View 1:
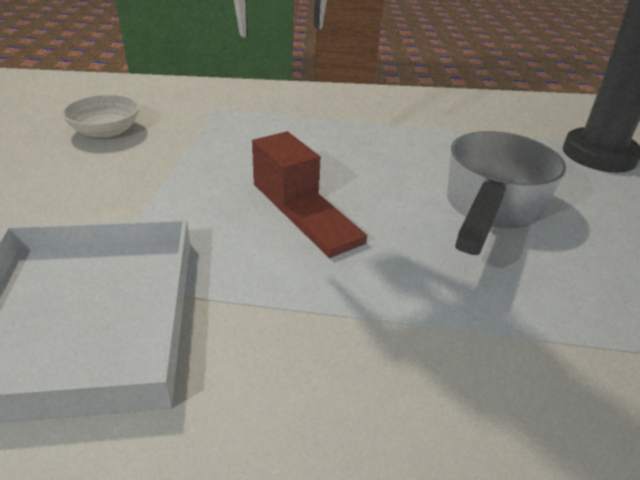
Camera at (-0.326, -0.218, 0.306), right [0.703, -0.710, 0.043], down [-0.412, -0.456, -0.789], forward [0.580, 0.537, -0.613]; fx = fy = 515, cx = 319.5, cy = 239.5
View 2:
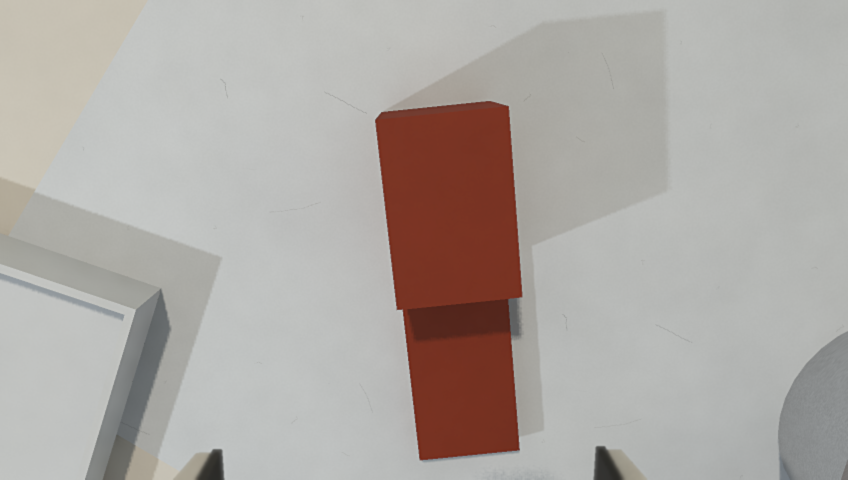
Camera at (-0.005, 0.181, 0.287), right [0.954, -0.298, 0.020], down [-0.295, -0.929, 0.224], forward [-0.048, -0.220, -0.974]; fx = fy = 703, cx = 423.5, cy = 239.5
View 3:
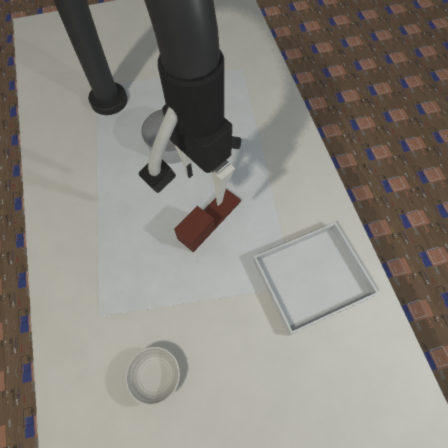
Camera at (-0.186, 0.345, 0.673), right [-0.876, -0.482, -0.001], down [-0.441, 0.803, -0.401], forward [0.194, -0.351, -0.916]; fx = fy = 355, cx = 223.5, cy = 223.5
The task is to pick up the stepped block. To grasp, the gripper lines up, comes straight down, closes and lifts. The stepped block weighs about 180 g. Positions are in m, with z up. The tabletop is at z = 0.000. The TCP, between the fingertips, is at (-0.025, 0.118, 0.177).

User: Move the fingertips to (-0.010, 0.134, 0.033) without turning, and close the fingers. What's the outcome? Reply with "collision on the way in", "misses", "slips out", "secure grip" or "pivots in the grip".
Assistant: secure grip
